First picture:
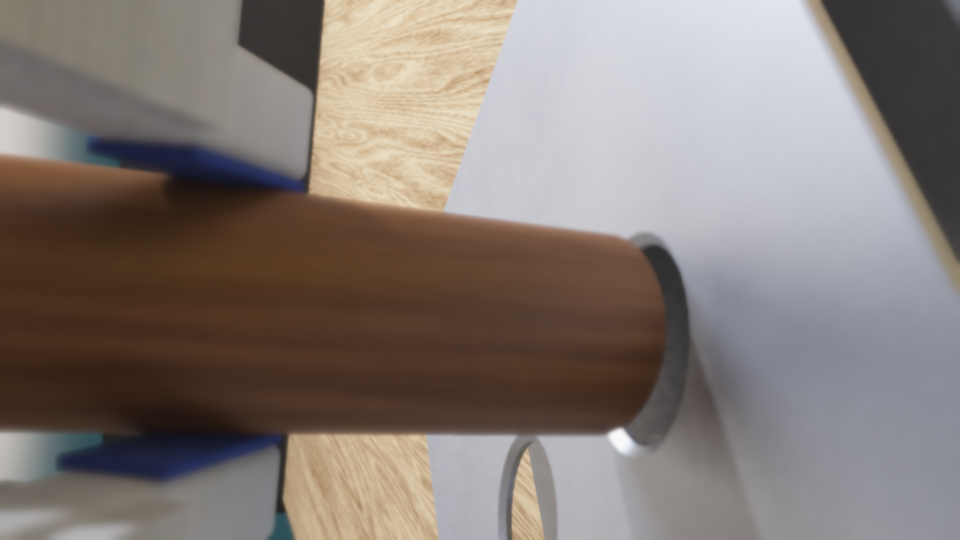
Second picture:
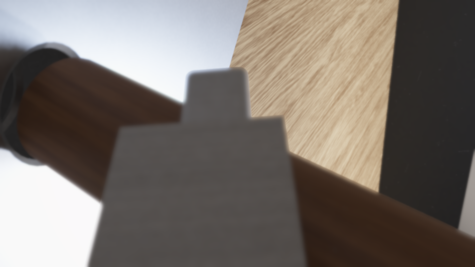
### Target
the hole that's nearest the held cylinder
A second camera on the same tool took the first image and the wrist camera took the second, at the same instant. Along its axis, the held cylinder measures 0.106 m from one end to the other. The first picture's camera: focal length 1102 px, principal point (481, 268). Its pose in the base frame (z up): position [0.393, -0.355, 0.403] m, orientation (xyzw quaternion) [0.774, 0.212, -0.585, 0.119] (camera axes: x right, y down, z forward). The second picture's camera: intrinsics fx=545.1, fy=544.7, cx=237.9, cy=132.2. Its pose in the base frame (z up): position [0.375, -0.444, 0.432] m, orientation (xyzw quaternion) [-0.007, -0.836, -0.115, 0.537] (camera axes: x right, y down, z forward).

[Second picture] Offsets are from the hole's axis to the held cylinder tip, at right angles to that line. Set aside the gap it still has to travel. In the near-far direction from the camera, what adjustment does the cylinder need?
Move it nearer the camera.
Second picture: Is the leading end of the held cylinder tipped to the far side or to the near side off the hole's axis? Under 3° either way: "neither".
far side
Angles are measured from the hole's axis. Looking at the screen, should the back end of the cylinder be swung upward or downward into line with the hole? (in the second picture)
upward
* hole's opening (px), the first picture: (636, 344)
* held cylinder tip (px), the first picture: (597, 334)
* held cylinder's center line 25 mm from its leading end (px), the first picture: (425, 322)
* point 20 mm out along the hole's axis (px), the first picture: (486, 336)
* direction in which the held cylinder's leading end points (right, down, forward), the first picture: [0.84, 0.09, 0.54]
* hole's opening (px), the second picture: (49, 105)
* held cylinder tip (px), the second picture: (70, 112)
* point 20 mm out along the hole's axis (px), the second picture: (121, 120)
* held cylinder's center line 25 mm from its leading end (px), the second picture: (143, 154)
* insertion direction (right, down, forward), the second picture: [-0.90, -0.18, 0.40]
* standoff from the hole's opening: 5 mm
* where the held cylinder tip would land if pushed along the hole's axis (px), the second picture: (51, 108)
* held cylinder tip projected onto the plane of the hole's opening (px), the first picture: (636, 336)
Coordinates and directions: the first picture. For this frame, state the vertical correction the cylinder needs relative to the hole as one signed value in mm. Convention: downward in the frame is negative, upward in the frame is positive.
-1 mm
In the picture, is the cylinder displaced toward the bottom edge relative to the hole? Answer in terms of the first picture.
No
